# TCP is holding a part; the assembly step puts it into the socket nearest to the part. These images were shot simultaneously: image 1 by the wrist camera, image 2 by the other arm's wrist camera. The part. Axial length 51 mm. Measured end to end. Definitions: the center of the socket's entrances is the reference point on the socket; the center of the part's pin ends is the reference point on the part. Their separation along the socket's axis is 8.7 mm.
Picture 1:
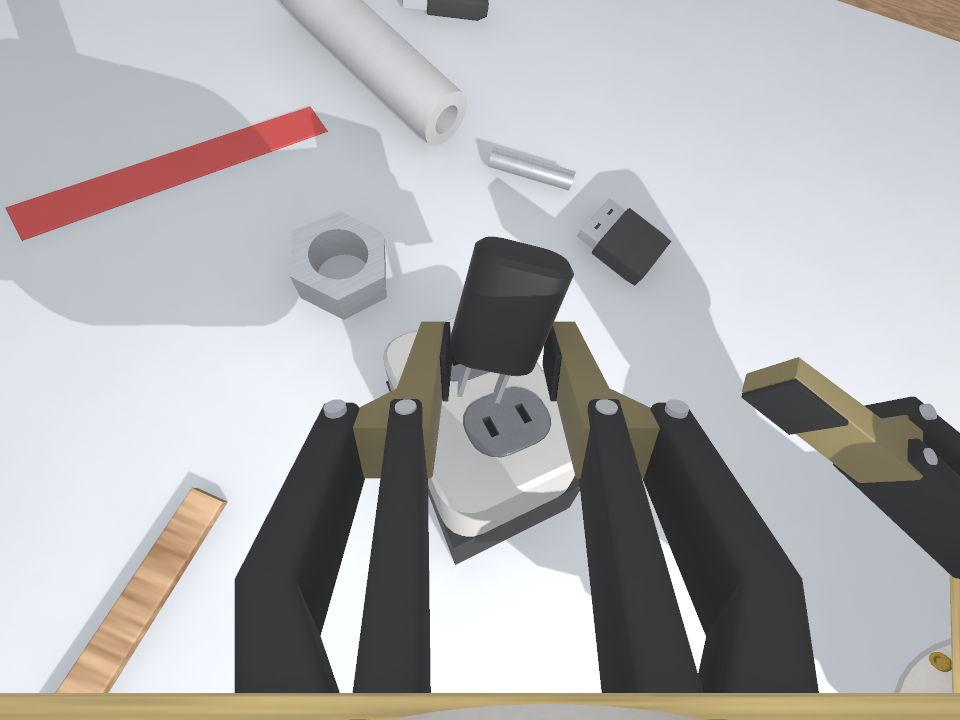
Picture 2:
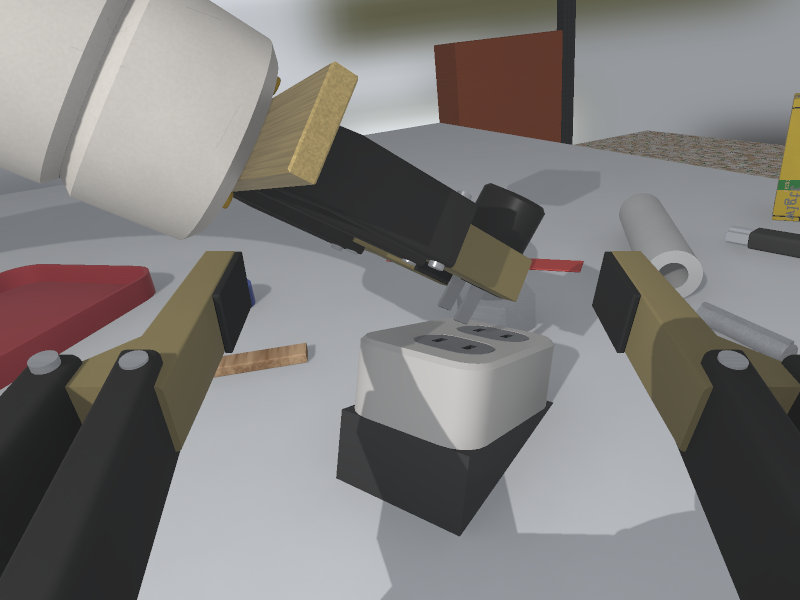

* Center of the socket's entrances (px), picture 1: [507, 419]
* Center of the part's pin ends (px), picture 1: [477, 394]
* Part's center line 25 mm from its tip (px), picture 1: [499, 333]
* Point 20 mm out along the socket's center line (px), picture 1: [512, 388]
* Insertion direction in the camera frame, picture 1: [-0.02, 0.60, 0.80]
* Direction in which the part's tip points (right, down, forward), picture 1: [-0.26, 0.78, 0.57]
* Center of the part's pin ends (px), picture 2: [451, 314]
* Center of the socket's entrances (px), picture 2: [454, 343]
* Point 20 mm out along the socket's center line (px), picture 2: [460, 290]
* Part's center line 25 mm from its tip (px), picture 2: [482, 258]
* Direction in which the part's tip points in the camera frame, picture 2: [-0.45, 0.87, 0.20]
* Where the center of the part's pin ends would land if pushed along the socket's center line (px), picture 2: [449, 336]
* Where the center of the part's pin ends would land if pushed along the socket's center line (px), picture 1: [477, 407]
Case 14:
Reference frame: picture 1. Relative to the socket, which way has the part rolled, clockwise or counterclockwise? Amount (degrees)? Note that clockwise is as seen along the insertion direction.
Clockwise, 25°
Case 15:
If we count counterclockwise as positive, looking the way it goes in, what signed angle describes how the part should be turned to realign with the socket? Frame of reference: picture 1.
25°
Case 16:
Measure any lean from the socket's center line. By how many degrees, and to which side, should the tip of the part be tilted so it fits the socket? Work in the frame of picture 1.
12° to the right
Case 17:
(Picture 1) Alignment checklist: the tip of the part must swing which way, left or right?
right
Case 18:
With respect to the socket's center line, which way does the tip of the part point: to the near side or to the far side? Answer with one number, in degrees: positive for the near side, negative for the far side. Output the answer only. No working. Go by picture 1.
18
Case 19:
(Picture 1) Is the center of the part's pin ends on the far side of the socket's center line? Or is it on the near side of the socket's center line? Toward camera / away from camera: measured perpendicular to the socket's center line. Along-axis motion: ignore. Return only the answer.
Far side
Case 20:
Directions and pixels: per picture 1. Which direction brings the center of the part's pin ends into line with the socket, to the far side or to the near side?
Near side
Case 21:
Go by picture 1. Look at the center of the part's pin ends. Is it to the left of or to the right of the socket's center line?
Left
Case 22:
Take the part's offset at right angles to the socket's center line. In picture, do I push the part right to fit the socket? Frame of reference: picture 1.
Yes
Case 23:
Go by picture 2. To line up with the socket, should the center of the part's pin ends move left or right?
Right
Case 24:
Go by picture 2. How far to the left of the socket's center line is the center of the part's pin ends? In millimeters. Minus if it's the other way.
2.3
